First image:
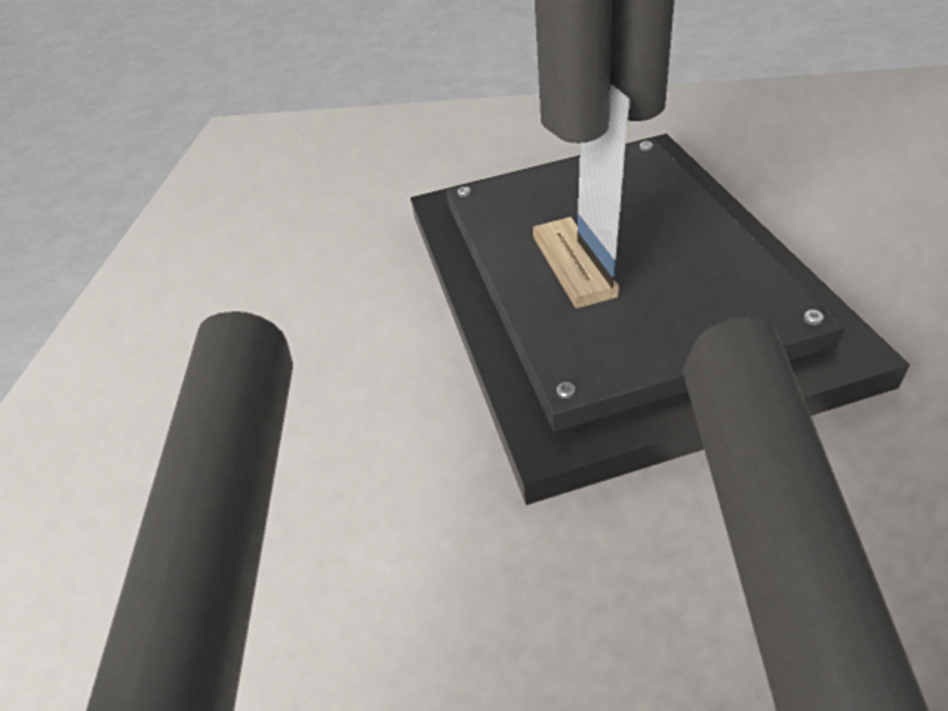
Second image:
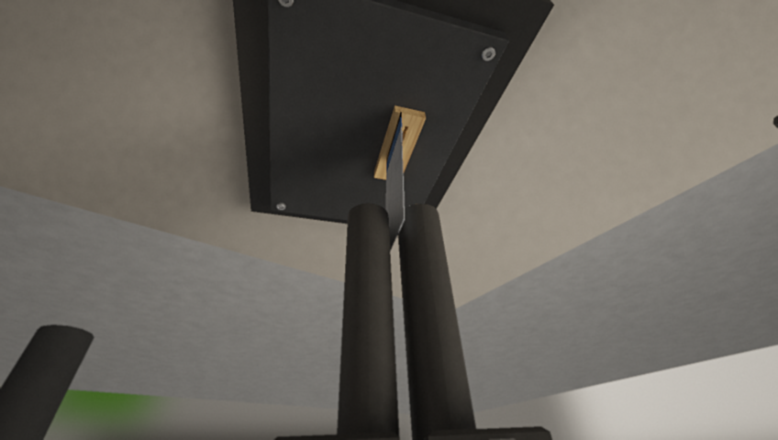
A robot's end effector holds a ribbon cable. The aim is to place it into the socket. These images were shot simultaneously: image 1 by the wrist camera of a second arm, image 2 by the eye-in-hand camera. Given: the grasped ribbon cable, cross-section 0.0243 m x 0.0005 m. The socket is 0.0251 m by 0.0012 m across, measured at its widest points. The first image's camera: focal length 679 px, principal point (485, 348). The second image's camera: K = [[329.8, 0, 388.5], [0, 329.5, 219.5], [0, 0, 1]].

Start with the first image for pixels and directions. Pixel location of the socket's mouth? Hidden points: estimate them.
(573, 254)
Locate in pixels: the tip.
(594, 263)
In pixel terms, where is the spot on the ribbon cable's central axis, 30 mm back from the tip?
(599, 170)
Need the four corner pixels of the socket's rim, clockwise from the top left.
(556, 232), (560, 231), (591, 279), (587, 280)
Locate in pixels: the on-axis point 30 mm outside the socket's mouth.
(571, 164)
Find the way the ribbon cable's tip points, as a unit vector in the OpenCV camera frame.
[0.06, 0.72, 0.69]
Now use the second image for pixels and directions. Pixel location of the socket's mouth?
(397, 150)
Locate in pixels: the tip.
(393, 136)
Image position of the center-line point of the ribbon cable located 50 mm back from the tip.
(393, 232)
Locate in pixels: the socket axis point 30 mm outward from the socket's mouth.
(402, 201)
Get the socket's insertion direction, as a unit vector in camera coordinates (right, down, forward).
[-0.04, -0.78, 0.62]
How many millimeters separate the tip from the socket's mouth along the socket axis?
0 mm
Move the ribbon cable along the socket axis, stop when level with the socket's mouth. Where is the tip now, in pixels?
(393, 136)
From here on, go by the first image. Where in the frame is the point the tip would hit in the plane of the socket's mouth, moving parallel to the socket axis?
(594, 264)
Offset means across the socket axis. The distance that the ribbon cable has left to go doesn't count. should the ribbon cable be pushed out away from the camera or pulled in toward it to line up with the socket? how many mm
pushed out away from the camera, 5 mm
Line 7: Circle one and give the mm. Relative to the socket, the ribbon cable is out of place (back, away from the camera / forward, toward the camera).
Forward, toward the camera, 5 mm
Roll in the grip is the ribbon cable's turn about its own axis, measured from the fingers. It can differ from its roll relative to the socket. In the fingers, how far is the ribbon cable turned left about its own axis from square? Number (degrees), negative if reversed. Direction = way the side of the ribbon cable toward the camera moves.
10.0
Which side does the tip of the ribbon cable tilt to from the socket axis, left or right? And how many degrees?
left, 2.3°
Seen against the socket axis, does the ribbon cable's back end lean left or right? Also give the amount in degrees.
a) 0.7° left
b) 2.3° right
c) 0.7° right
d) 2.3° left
b
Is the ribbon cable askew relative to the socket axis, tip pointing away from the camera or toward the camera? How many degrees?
toward, 1.3°
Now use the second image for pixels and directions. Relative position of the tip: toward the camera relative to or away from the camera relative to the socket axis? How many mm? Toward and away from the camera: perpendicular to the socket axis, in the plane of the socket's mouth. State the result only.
toward, 8 mm
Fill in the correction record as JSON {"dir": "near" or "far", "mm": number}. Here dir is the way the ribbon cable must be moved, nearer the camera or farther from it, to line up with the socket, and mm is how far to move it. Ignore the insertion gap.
{"dir": "far", "mm": 8}
